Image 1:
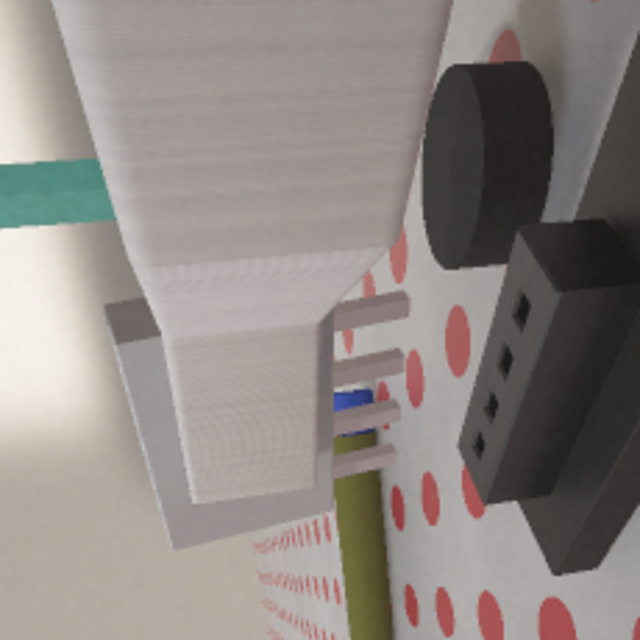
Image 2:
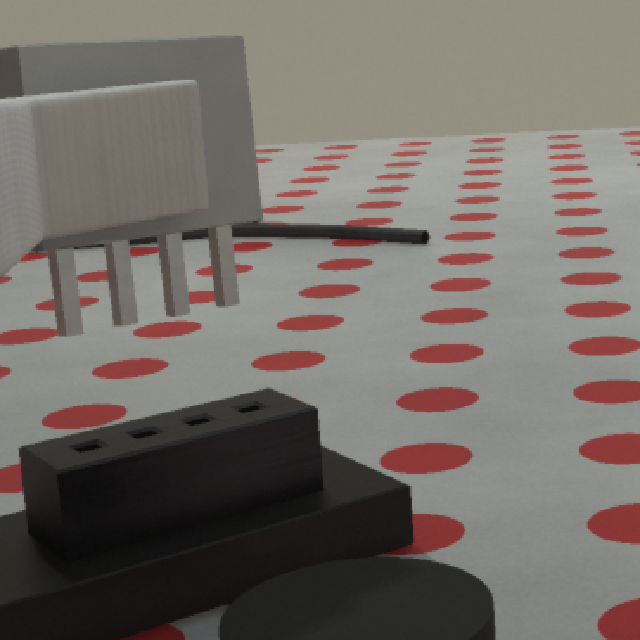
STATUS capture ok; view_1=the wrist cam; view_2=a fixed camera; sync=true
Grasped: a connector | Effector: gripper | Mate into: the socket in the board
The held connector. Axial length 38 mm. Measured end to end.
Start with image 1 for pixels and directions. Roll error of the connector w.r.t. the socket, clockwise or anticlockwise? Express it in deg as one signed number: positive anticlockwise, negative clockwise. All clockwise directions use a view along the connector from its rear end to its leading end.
6
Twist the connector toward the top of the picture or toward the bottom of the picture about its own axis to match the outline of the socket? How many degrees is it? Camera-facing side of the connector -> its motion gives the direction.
Down, 6°
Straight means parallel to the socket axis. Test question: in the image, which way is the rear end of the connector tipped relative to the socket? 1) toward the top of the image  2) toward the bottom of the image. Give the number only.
2
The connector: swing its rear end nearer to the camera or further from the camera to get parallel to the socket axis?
Further
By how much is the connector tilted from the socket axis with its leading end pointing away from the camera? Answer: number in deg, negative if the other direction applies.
4
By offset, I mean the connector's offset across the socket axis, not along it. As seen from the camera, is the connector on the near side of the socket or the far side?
near
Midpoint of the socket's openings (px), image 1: [497, 384]
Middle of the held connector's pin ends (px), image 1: [399, 385]
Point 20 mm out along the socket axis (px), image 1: [370, 400]
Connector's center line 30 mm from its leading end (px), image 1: [197, 430]
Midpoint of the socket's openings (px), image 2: [172, 425]
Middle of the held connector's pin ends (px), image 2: [152, 319]
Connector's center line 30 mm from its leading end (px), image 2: [126, 100]
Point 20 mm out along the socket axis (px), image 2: [158, 285]
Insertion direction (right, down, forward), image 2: [0.05, 0.98, 0.18]
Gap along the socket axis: 15.6 mm
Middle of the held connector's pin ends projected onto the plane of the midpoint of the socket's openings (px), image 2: [163, 428]
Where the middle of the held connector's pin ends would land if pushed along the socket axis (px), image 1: [499, 373]
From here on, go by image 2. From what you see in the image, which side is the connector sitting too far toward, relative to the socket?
The left
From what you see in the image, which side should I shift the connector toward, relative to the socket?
The right
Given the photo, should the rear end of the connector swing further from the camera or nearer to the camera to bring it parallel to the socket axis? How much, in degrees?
Nearer, 6°
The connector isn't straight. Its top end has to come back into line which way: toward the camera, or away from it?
toward
